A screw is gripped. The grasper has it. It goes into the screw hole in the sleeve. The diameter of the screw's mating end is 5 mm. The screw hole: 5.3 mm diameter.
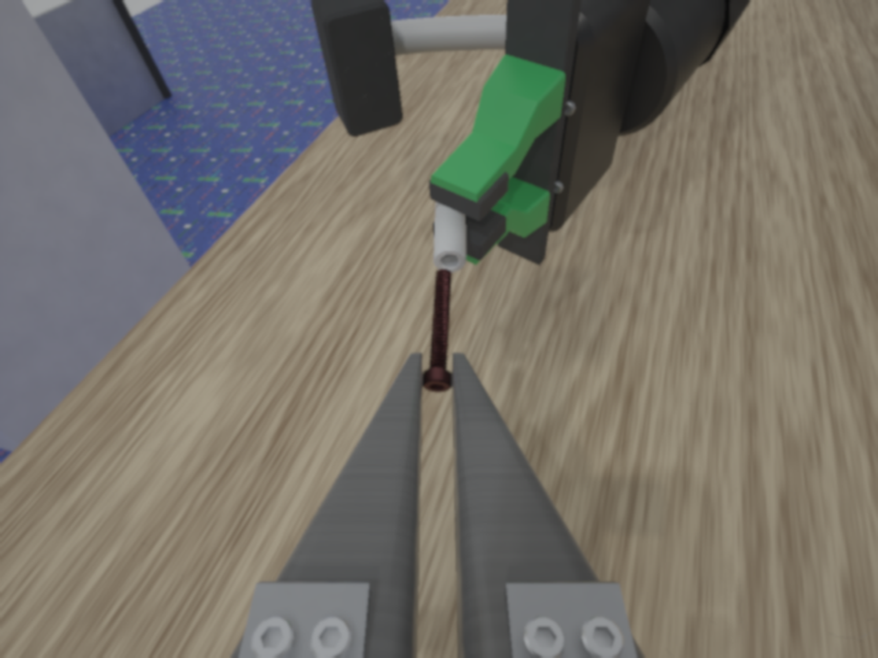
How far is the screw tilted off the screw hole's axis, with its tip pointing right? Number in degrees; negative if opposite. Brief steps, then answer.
Tip at [443, 272]
30 mm back along its center line: [438, 365]
If it were straight, that would be at [442, 354]
The difference has a component of 3.8 px left
At about 3.86 px/mm, that's 3.8 / 3.86 = 1.0 mm
Its back end leans asin(1.0 / 30) = 2° that way, so its tip points right
=> 2
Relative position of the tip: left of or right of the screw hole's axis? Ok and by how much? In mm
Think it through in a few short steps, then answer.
Tip at [443, 272], screw hole at [449, 261]
Gap along the axis ≈ 9.1 mm
Pushed straight in, it lands at [444, 252]
Its miss has a component of 5.7 px left
Scale that way ≈ 3.29 px/mm
Offset = 5.7 / 3.29 = 1.7 mm
=> left, 1.7 mm
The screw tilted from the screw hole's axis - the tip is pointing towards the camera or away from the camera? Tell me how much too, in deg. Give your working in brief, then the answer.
If it were straight, the screw would be seen about 44° from end-on
It's seen about 54° from end-on
Its back end leans 54 - 44 = 10° away from the camera, so its tip points towards the camera
=> towards, 10°
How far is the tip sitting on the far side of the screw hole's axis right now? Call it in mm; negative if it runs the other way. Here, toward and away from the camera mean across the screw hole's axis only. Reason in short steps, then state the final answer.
Tip at [443, 272], screw hole at [449, 261]
Gap along the axis ≈ 9.1 mm
Pushed straight in, it lands at [444, 252]
Its miss has a component of 9.8 px towards the camera
Scale that way ≈ 2.45 px/mm
Offset = 9.8 / 2.45 = 4.0 mm
=> -4.0
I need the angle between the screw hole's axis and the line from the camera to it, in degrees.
43°
